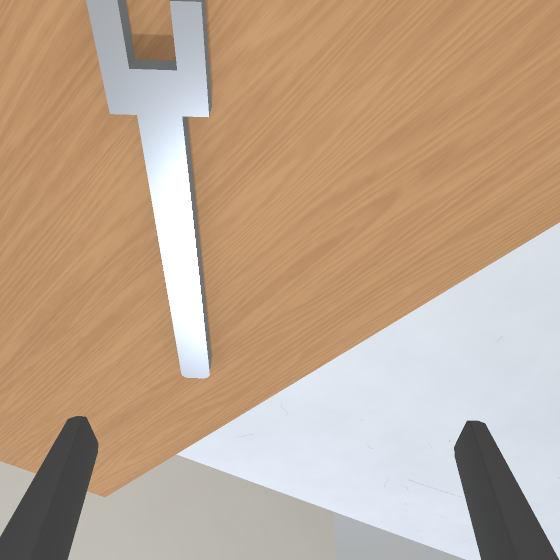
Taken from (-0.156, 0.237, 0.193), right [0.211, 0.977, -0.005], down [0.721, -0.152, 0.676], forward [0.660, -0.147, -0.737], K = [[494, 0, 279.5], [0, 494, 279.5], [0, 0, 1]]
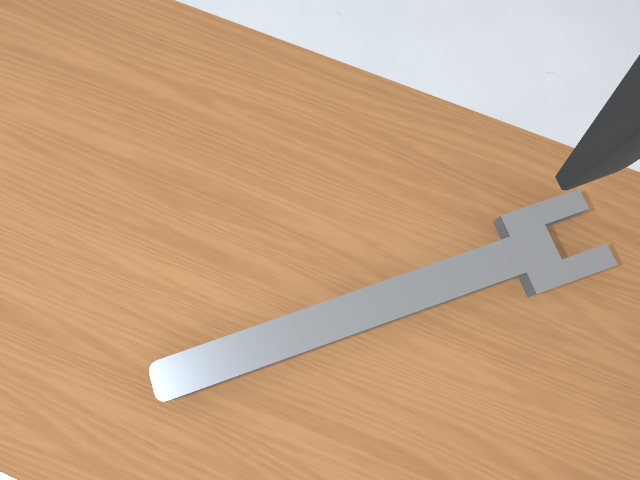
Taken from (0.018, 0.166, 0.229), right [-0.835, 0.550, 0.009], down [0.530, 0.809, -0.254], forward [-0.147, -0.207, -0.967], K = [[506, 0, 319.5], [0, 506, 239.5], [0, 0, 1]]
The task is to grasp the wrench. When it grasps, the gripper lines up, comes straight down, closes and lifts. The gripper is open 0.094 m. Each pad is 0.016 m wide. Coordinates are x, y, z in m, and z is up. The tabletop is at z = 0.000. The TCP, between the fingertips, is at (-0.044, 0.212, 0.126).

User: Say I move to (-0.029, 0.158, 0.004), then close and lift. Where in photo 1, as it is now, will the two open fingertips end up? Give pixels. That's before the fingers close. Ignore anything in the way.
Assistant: (75, 228) and (274, 230)

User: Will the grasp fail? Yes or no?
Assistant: No

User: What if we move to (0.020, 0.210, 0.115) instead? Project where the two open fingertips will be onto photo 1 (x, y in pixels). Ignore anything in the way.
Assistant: (180, 497) and (444, 499)

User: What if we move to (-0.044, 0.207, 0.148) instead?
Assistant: (44, 520) and (462, 524)

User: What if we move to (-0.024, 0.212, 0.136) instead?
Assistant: (116, 505) and (468, 508)
